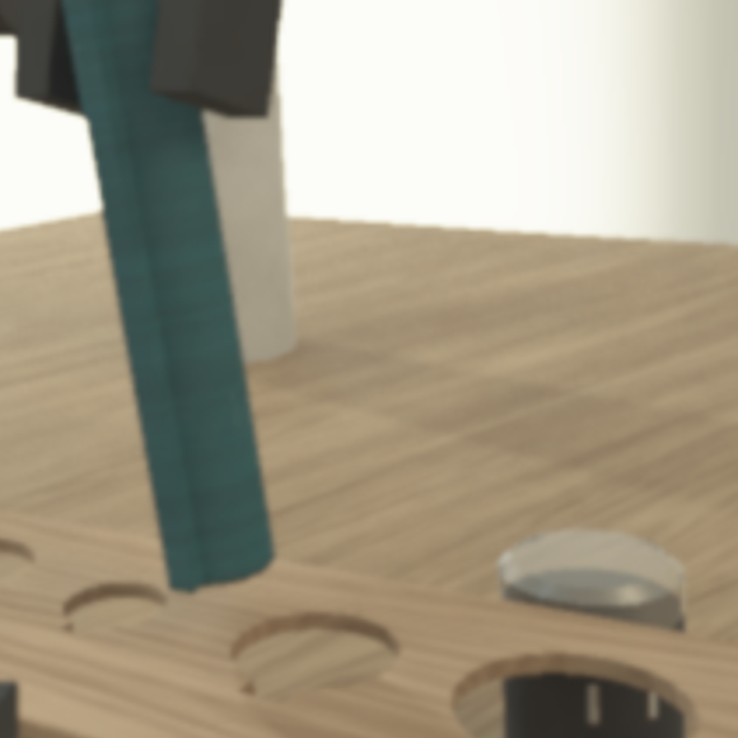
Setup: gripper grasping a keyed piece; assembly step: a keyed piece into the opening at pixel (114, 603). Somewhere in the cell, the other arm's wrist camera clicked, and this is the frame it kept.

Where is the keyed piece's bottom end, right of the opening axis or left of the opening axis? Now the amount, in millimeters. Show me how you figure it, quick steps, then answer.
Bottom at [221, 567], opening at [114, 603]
Gap along the axis ≈ 10.1 mm
Pushed straight in, it lands at [226, 623]
Its miss has a component of 109.5 px right
Scale that way ≈ 5.81 px/mm
Offset = 109.5 / 5.81 = 18.8 mm
Final answer: 18.8 mm right
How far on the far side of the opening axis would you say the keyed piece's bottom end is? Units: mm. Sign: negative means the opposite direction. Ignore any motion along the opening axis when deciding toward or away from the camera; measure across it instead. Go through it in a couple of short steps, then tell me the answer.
Bottom at [221, 567], opening at [114, 603]
Gap along the axis ≈ 10.1 mm
Pushed straight in, it lands at [226, 623]
Its miss has a component of 29.3 px closer to the camera
Scale that way ≈ 2.51 px/mm
Offset = 29.3 / 2.51 = 11.7 mm
Final answer: -11.7
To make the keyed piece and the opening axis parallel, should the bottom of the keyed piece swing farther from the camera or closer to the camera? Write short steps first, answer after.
If it were straight, the keyed piece would be seen about 67° from end-on
It's seen about 69° from end-on
Its tail end leans 69 - 67 = 2° farther from the camera, so its bottom points closer to the camera
Final answer: Farther
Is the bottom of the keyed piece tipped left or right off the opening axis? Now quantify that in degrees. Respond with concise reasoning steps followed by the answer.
Bottom at [221, 567]
50 mm back along its center line: [171, 271]
If it were straight, that would be at [195, 270]
The difference has a component of 23.4 px left
At about 6.37 px/mm, that's 23.4 / 6.37 = 3.7 mm
Its tail end leans asin(3.7 / 50) = 4° that way, so its bottom points right
Final answer: 4 deg right
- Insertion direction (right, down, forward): [0.11, 0.97, 0.23]
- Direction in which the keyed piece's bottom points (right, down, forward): [0.18, 0.97, 0.18]
